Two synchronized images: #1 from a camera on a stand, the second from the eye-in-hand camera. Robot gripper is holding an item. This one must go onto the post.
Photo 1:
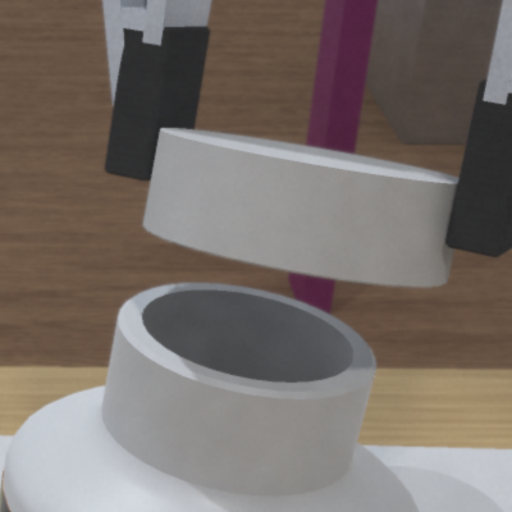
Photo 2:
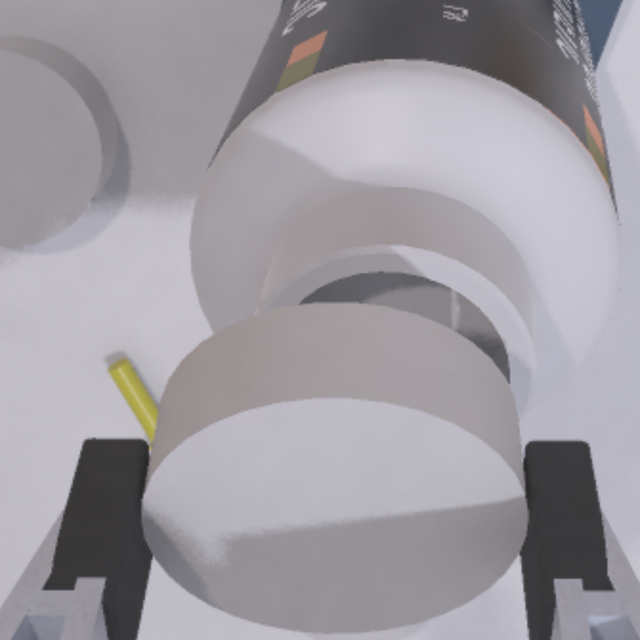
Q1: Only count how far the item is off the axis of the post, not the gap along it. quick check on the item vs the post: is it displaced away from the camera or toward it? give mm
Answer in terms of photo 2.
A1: toward the camera, 3 mm
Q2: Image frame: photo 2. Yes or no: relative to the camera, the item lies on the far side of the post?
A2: No
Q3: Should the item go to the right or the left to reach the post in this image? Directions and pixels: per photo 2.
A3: The right
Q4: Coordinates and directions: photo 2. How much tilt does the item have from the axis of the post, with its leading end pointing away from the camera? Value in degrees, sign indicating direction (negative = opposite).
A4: -11
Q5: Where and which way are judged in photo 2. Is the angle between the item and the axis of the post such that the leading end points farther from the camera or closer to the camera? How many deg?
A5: 11° closer
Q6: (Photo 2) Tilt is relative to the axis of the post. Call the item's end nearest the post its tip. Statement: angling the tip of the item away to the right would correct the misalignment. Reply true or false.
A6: true
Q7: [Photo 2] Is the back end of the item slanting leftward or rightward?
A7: It slants rightward.
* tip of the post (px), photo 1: (247, 333)
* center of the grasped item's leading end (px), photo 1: (292, 252)
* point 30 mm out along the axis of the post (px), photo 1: (288, 147)
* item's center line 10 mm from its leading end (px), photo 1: (306, 185)
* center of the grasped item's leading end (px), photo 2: (339, 427)
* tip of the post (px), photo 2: (389, 374)
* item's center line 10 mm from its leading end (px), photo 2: (337, 494)
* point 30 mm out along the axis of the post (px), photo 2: (369, 530)
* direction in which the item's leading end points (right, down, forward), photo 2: [-0.02, -0.61, 0.79]
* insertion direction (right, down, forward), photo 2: [0.06, -0.43, 0.90]
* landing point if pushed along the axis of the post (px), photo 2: (352, 352)
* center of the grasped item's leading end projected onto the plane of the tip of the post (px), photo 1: (270, 350)
